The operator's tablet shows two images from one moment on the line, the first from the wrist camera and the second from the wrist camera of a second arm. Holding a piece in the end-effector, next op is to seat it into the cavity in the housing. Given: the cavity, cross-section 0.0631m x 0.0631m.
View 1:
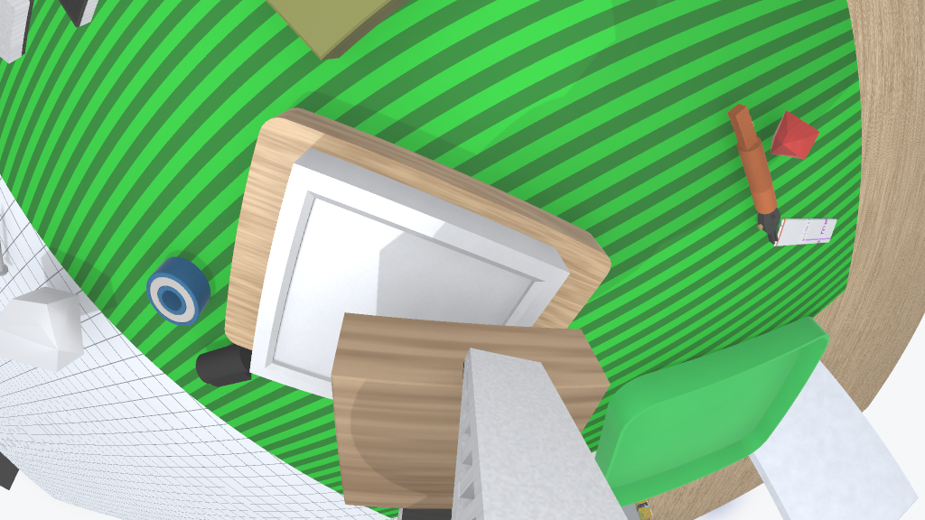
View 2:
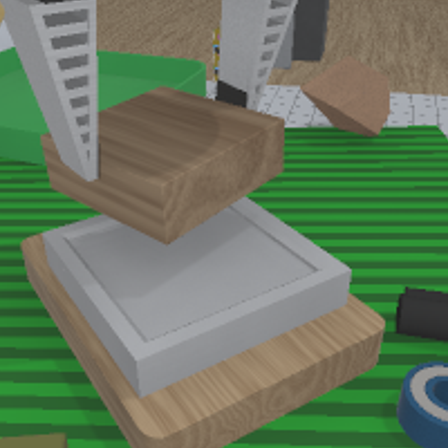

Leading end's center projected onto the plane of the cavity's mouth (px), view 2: (168, 220)
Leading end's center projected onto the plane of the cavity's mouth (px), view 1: (447, 361)
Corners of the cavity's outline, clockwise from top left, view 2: (67, 235), (214, 189), (319, 265), (147, 336)
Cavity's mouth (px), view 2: (187, 250)
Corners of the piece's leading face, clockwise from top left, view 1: (344, 311), (580, 328), (520, 454), (349, 450)
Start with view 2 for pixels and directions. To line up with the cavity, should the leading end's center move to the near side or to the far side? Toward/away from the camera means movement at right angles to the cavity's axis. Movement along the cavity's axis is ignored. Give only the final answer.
Near side
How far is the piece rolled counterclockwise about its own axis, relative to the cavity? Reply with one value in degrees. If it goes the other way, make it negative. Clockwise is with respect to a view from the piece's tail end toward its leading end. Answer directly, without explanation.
16
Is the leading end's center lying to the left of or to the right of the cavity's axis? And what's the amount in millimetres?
Left, 6.1 mm
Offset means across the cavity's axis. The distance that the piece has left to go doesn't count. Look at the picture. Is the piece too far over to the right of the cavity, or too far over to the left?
left
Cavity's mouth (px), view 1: (388, 332)
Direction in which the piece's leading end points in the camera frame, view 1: [-0.11, -0.49, 0.87]
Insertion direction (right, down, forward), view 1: [-0.09, -0.52, 0.85]
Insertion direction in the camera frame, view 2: [0.04, 0.83, 0.55]
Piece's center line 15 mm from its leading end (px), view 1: (455, 445)
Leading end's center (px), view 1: (450, 401)
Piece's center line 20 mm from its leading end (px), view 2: (161, 128)
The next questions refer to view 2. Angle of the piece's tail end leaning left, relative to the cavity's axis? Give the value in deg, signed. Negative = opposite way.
2
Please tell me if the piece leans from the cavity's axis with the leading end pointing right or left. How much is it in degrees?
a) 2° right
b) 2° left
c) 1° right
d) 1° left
a
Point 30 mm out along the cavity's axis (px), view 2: (184, 171)
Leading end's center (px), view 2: (166, 180)
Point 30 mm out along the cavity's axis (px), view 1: (382, 416)
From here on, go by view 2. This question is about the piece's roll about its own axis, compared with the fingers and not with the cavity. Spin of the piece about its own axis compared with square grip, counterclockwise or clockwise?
Counterclockwise
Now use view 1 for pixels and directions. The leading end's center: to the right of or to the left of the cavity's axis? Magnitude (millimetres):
Right, 17.7 mm
